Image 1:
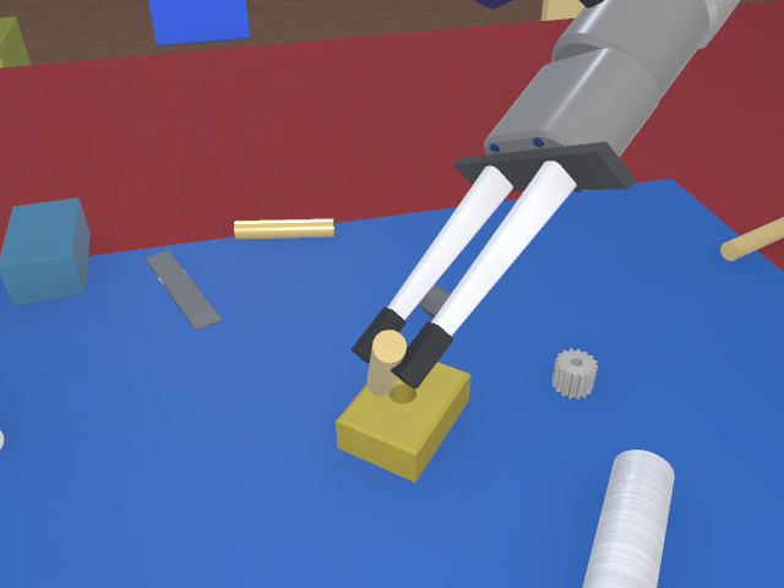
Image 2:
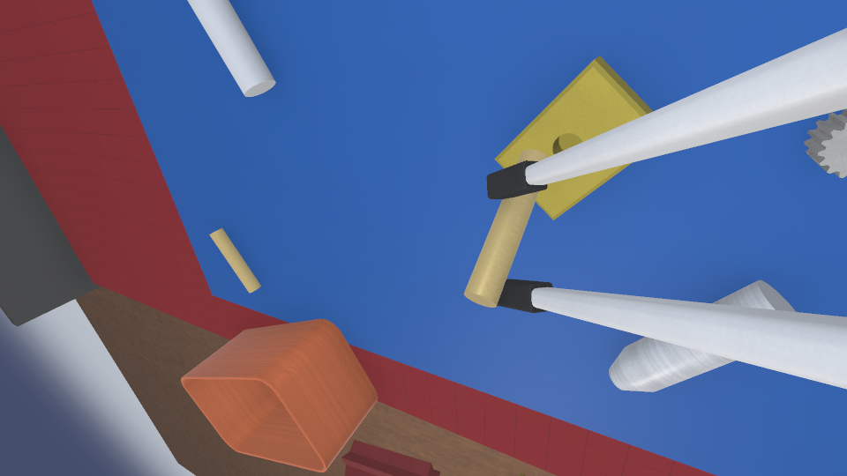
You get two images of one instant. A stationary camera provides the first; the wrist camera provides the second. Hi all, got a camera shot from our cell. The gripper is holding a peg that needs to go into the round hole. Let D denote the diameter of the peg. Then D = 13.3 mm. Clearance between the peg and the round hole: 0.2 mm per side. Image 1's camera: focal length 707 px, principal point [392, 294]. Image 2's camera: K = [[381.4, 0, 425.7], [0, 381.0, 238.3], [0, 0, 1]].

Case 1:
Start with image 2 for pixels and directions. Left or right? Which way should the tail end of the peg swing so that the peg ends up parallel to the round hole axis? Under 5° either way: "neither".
neither
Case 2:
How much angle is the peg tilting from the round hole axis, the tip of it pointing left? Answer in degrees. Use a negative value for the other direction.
-1
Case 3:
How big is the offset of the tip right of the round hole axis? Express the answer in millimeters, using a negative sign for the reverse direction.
-11.5
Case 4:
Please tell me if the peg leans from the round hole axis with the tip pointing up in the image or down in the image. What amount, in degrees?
Up, 34°
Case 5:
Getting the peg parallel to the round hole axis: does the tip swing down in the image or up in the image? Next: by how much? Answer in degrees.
Down, 34°
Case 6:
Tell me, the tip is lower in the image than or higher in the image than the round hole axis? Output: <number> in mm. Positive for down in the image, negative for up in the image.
3.2
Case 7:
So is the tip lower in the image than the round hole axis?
Yes
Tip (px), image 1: [380, 382]
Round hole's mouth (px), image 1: [402, 393]
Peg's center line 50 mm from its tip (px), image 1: [386, 358]
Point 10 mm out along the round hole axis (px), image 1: [402, 379]
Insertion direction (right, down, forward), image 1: [0.01, 0.80, 0.60]
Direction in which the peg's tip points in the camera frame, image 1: [-0.07, 0.32, 0.95]
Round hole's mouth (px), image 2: [567, 148]
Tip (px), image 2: [534, 159]
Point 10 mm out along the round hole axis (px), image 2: [563, 154]
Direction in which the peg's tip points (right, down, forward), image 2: [0.40, -0.85, 0.34]
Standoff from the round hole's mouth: 13.0 mm
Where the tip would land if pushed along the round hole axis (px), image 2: [541, 151]
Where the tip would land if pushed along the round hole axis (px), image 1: [380, 401]
